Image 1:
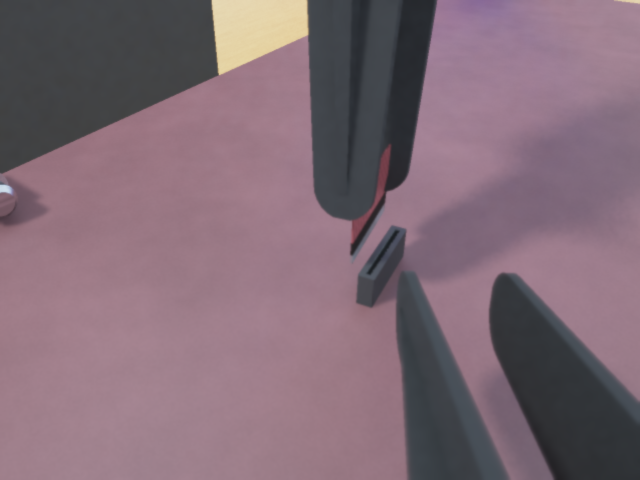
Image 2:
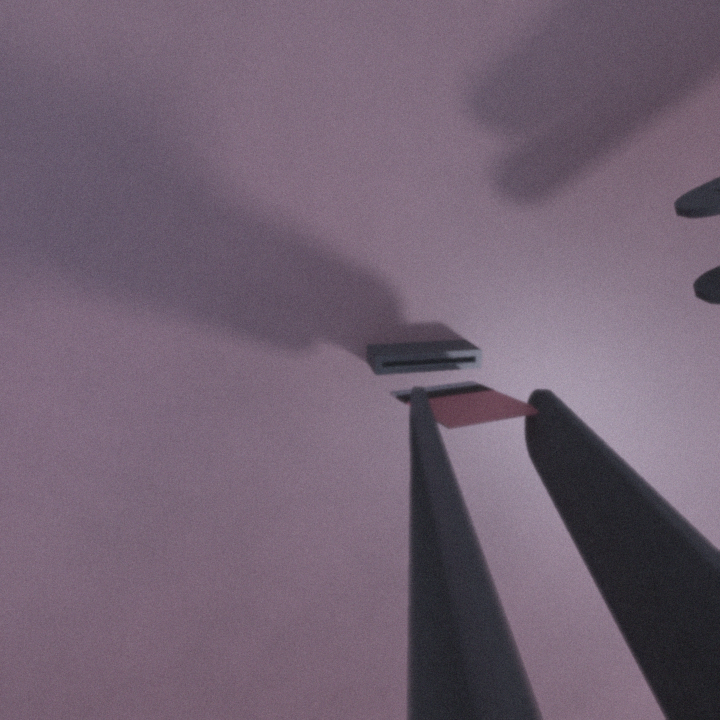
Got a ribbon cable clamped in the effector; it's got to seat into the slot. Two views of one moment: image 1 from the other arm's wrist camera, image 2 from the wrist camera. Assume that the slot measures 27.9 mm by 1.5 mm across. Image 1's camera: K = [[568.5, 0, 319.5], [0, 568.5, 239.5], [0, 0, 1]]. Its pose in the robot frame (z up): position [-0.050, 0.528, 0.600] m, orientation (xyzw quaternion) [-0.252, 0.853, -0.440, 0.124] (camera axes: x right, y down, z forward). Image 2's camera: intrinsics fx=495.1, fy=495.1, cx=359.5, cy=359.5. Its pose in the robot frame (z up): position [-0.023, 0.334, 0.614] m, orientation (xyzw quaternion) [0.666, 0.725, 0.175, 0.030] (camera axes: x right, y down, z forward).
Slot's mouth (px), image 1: (383, 250)
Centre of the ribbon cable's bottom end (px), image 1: (367, 235)
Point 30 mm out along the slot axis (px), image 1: (390, 173)
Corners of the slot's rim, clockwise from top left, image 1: (395, 229), (399, 230), (370, 274), (366, 273)
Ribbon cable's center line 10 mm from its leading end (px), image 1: (369, 215)
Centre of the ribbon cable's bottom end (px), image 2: (432, 387)
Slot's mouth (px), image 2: (429, 362)
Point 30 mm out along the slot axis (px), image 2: (471, 400)
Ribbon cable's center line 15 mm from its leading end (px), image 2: (462, 402)
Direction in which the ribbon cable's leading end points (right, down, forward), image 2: [-0.39, -0.20, 0.90]
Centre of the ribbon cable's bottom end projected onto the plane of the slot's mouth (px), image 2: (427, 382)
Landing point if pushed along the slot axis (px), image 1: (367, 245)
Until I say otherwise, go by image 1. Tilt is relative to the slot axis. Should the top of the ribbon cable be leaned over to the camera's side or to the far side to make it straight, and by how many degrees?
To the far side, 13 degrees.
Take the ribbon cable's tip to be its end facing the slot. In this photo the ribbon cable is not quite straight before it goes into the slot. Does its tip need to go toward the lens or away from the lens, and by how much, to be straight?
Toward the lens, 13°
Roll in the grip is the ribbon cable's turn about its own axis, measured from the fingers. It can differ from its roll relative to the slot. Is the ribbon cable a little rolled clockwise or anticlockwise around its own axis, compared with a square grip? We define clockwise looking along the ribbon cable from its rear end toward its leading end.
Anticlockwise
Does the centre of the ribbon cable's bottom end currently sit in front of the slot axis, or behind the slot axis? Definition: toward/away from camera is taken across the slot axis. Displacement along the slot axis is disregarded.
Behind
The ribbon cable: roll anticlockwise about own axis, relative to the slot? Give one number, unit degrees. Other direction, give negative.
-1
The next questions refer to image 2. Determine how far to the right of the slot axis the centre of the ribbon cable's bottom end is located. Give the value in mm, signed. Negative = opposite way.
-0.3
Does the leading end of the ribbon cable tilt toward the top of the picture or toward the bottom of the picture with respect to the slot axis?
Down
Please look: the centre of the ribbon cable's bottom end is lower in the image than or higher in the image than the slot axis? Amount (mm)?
Lower, 6.2 mm
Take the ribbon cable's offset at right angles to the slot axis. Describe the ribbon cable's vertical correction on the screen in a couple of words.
Move it up
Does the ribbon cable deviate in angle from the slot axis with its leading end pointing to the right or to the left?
Left
